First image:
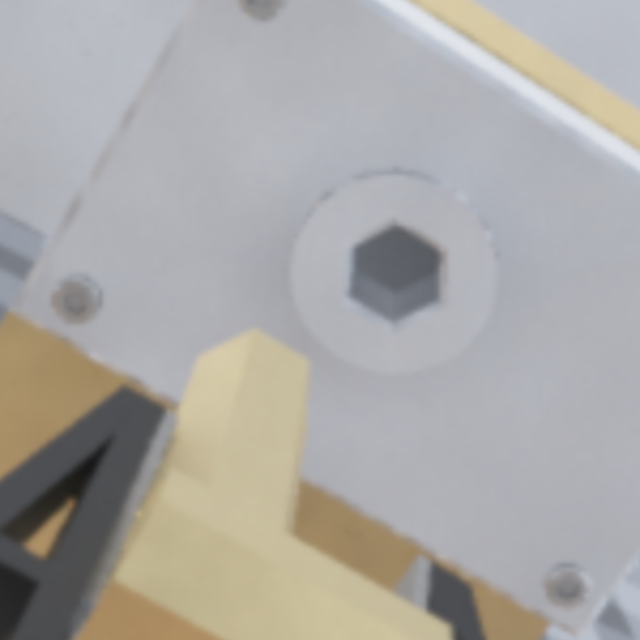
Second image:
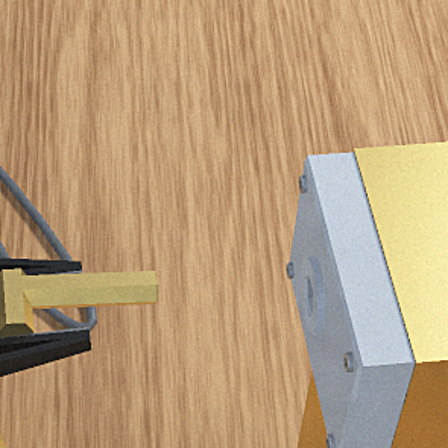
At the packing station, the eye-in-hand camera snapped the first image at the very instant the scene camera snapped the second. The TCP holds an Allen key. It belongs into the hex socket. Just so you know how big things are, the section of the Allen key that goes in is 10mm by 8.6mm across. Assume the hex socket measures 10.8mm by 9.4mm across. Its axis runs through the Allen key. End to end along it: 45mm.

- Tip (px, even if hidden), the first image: [254, 386]
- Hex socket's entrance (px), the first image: [394, 276]
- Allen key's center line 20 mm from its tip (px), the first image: [233, 470]
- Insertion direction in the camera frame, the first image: [-0.04, -0.31, 0.95]
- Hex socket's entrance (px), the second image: [308, 295]
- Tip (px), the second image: [156, 287]
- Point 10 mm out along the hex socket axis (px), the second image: [272, 298]
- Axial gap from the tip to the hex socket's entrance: 41 mm
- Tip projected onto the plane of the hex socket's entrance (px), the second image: [300, 275]
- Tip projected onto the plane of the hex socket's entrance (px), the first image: [296, 250]

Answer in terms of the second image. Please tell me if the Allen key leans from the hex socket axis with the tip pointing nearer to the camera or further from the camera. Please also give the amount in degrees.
3 degrees further

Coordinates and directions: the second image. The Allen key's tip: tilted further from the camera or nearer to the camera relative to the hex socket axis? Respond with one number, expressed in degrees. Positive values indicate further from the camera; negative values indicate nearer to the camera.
+3

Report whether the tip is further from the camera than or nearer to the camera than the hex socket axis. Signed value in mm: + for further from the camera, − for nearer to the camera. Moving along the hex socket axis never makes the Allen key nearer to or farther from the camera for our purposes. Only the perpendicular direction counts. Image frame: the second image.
+9

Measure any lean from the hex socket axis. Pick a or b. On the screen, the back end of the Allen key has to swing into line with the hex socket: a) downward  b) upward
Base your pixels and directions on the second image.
a
